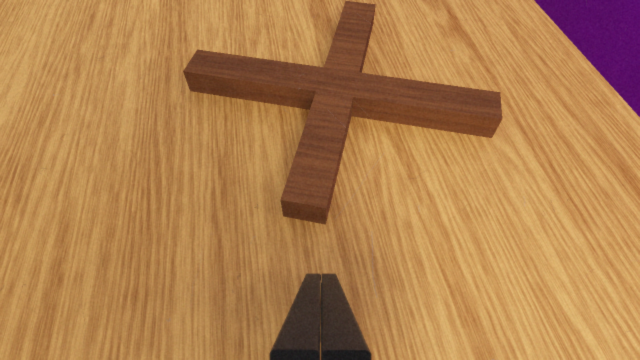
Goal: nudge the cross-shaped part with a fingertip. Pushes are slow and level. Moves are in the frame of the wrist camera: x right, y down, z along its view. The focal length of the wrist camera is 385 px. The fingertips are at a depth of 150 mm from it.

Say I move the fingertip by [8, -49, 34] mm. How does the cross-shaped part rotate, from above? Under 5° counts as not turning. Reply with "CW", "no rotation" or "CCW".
no rotation

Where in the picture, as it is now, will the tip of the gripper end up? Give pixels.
[337, 159]
